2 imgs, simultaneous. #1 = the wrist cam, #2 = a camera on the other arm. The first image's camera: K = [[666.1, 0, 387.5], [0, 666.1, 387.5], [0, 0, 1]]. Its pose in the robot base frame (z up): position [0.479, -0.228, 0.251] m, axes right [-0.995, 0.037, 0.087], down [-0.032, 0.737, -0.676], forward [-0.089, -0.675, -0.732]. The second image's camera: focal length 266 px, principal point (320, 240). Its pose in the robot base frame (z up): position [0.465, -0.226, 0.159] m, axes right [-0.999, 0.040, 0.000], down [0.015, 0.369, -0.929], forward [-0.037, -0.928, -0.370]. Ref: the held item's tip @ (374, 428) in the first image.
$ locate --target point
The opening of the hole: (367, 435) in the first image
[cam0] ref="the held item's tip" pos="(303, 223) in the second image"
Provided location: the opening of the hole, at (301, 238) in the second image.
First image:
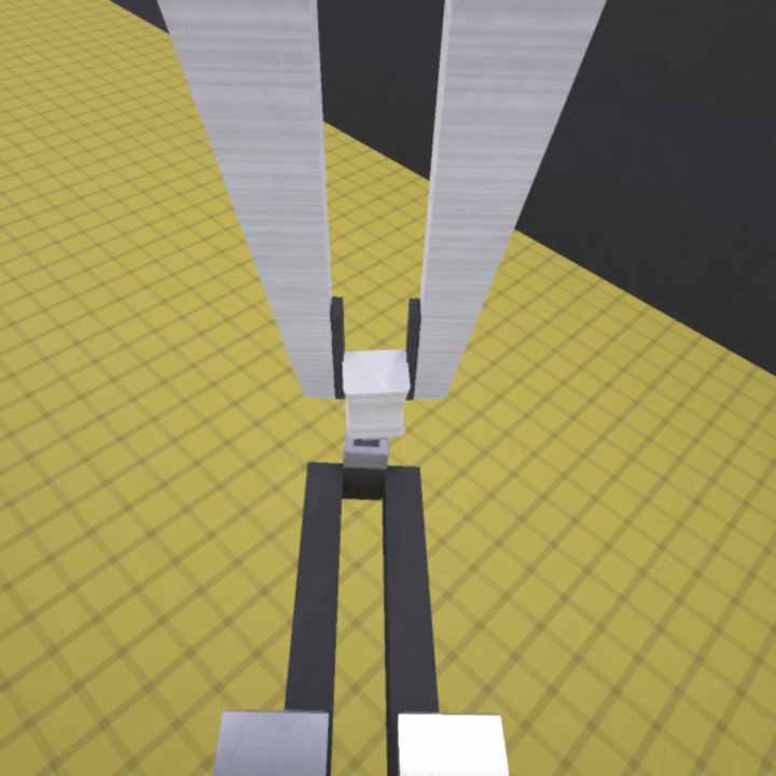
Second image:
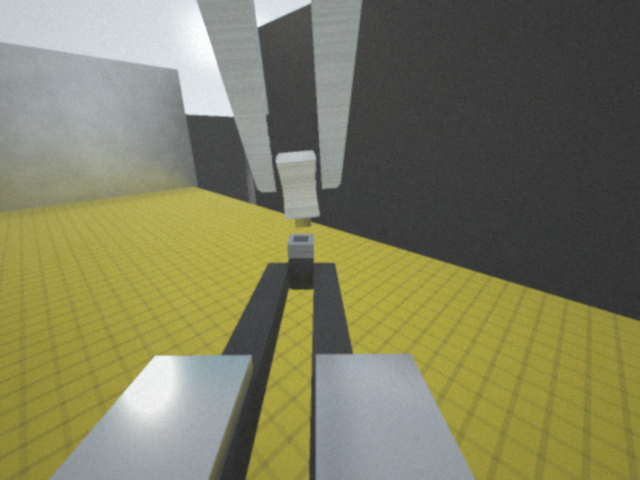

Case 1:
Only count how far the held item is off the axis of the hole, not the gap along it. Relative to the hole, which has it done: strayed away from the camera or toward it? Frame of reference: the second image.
toward
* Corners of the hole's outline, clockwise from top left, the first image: (354, 424), (379, 425), (379, 446), (353, 445)
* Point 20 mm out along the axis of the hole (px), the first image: (372, 385)

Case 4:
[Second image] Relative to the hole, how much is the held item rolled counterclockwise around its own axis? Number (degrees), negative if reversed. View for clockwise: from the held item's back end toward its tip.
4

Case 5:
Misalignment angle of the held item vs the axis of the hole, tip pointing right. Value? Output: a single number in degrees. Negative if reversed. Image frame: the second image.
4
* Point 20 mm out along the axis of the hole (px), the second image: (299, 194)
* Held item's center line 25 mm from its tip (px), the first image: (375, 378)
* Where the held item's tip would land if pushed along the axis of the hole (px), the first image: (372, 448)
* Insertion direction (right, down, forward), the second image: [0.00, 0.91, 0.41]

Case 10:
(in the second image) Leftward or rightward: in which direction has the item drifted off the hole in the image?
Rightward

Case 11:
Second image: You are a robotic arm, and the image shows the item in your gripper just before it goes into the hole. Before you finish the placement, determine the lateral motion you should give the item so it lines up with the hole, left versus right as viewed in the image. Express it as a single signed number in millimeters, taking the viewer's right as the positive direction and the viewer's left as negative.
-1.1 mm
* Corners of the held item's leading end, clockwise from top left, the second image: (295, 220), (310, 218), (311, 226), (295, 228)
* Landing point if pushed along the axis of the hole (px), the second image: (303, 242)
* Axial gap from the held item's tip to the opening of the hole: 8.8 mm

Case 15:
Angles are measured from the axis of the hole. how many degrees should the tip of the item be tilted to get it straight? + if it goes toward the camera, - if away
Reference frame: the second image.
+12°

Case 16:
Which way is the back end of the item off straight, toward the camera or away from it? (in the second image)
Toward the camera, by 12°.
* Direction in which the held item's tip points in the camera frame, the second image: [0.06, 0.81, 0.59]

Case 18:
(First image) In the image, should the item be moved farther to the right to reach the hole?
No
